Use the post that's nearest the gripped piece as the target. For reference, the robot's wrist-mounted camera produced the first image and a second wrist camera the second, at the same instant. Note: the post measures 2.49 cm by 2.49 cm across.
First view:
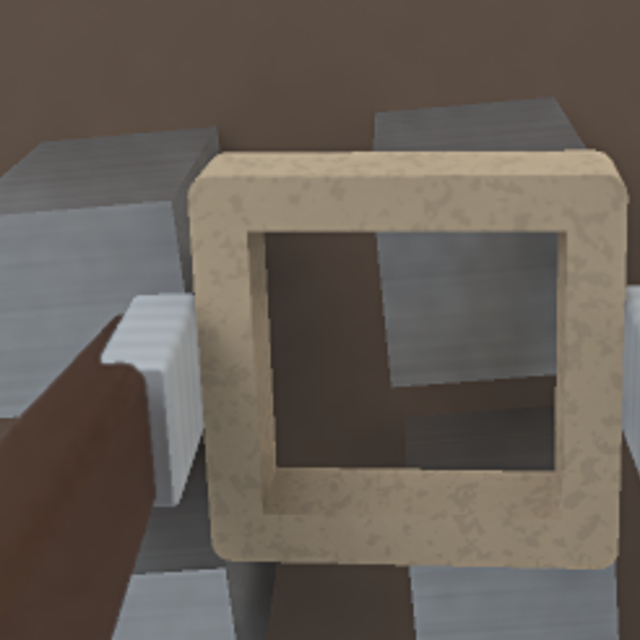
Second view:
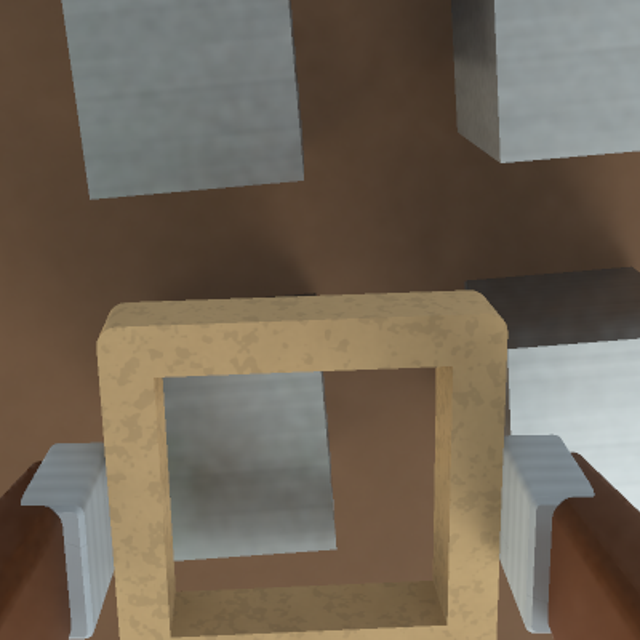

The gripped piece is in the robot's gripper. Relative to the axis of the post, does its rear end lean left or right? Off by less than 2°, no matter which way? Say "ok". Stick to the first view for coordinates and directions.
left
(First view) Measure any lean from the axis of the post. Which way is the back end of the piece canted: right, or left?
It's canted left.
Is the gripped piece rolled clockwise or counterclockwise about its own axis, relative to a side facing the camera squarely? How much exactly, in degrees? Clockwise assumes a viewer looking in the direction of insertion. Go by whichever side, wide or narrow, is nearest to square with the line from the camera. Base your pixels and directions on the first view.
6° counterclockwise
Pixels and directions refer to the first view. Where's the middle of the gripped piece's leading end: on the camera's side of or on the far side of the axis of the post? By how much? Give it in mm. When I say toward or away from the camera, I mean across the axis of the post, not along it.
2.4 mm to the far side
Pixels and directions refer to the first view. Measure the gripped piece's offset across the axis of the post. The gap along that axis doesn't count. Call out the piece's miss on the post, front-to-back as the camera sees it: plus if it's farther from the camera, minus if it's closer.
+2.4 mm
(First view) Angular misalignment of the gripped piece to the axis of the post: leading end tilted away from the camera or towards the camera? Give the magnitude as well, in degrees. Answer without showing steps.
1° away
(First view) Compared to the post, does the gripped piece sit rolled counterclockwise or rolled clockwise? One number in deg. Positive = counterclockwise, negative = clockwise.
-4
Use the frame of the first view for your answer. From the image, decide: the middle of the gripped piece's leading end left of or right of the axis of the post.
left
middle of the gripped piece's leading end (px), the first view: (411, 340)
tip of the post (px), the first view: (491, 279)
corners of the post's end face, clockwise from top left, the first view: (371, 183), (596, 164), (606, 370), (391, 387)
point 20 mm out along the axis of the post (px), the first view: (511, 366)
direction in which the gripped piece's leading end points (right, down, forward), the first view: [0.07, -0.22, 0.97]
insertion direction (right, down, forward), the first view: [0.01, -0.23, 0.97]
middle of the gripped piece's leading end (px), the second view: (302, 469)
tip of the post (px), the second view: (228, 466)
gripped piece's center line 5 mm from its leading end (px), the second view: (304, 490)
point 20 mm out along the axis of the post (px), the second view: (214, 554)
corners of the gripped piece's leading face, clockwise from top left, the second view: (106, 302), (487, 288), (477, 618), (131, 634)
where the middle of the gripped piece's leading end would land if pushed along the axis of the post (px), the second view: (302, 440)
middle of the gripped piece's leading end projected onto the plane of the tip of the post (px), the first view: (410, 308)
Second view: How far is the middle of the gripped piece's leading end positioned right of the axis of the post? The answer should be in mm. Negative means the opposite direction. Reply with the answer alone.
8.8
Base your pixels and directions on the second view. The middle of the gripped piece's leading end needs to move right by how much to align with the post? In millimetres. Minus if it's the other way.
-8.8
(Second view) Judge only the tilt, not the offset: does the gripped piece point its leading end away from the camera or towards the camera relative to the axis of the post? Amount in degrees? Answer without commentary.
1° towards
